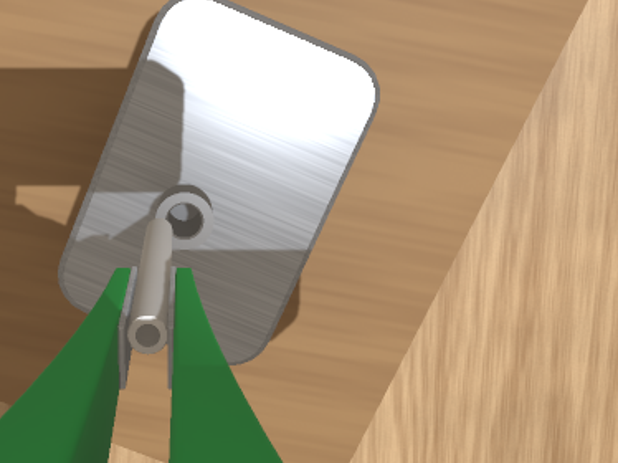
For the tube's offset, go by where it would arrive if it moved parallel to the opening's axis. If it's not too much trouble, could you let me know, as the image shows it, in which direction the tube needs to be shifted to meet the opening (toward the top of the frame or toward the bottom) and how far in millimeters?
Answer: Toward the top of the frame, 2.2 mm
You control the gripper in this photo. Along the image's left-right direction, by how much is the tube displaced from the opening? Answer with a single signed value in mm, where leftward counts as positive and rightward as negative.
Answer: +5.9 mm
